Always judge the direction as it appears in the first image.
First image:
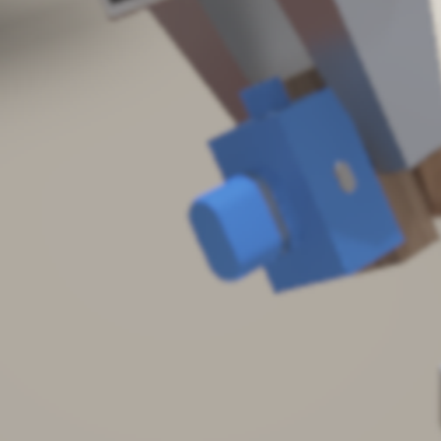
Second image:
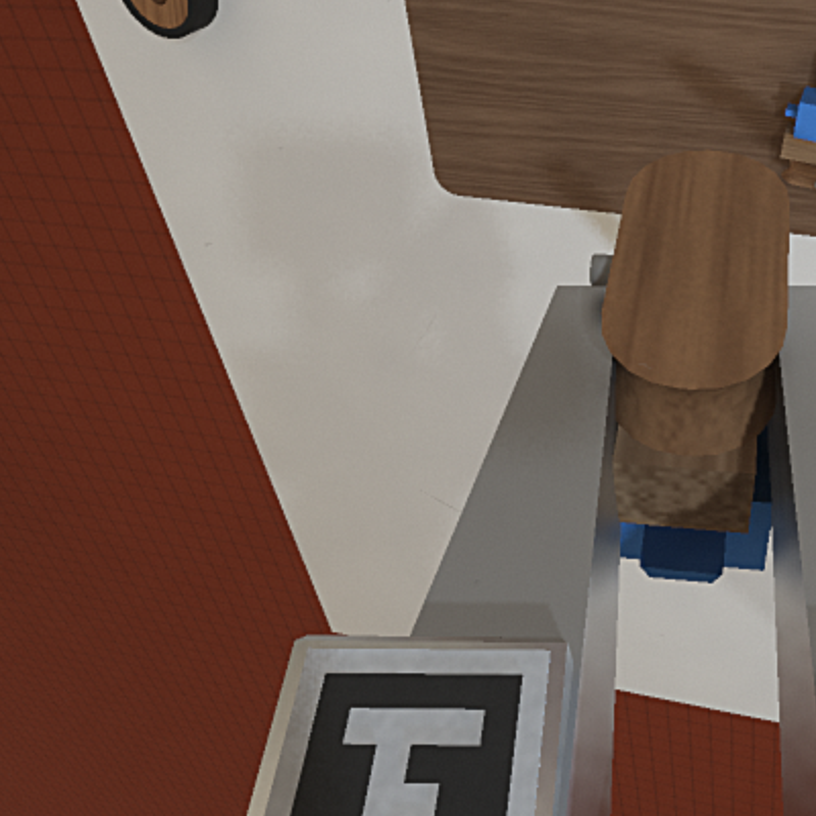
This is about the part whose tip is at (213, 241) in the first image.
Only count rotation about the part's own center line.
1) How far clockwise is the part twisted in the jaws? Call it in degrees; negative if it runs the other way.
-5
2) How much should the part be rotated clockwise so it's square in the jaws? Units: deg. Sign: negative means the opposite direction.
+5
